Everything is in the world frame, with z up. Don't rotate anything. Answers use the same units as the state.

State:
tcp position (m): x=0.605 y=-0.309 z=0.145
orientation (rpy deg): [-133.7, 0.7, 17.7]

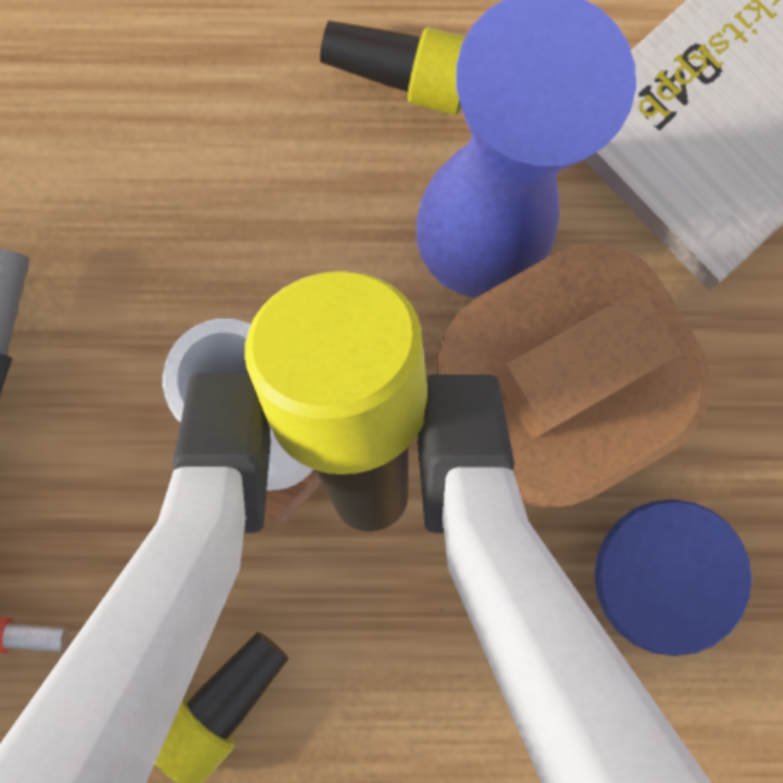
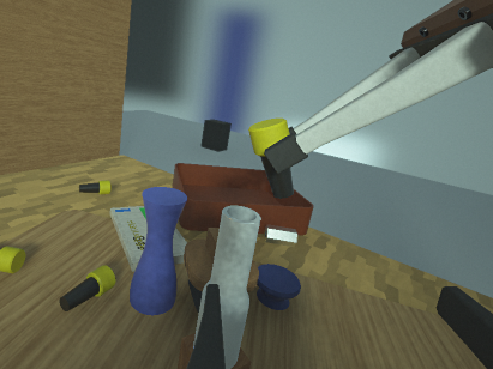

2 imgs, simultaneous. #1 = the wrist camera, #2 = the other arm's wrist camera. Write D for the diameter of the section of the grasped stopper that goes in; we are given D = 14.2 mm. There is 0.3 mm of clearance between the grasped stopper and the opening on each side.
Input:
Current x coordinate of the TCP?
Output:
0.605
